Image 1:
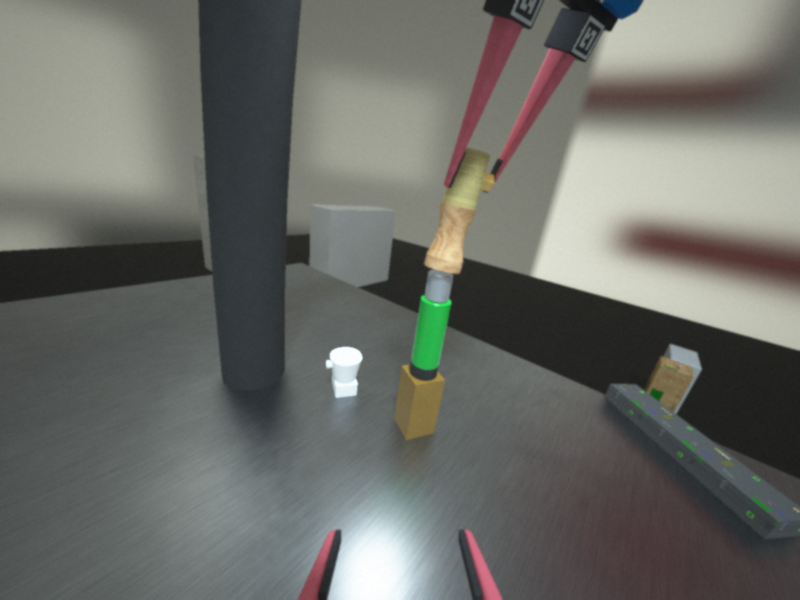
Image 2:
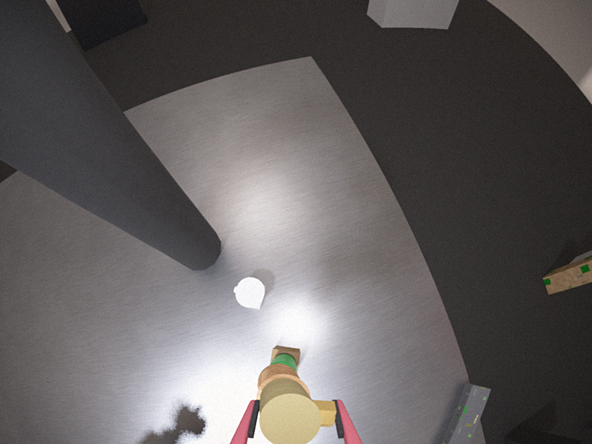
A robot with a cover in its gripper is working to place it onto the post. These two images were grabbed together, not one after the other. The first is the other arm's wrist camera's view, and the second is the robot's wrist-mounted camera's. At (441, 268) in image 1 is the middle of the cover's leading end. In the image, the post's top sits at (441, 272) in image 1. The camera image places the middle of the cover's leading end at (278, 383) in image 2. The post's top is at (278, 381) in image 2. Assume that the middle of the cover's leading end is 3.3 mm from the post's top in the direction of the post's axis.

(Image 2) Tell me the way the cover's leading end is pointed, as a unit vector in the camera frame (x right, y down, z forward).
[-0.12, 0.37, 0.92]
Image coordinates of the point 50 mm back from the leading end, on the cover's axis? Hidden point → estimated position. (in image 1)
(460, 199)
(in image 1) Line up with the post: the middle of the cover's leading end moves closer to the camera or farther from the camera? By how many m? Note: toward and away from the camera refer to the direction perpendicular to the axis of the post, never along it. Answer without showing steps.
farther, 0.0001 m
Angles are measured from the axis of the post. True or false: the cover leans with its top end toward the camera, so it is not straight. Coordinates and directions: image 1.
False
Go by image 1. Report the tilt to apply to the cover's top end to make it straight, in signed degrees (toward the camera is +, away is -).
+5°
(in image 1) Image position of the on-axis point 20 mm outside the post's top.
(445, 246)
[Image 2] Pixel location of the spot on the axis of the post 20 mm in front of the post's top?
(276, 388)
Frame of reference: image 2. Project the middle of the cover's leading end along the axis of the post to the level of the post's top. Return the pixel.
(278, 382)
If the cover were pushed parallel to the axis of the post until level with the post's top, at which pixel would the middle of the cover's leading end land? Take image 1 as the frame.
(441, 272)
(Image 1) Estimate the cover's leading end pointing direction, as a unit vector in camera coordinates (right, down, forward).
[-0.22, 0.93, 0.29]
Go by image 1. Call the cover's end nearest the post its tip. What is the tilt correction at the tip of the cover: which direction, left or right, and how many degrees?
Right, 5°
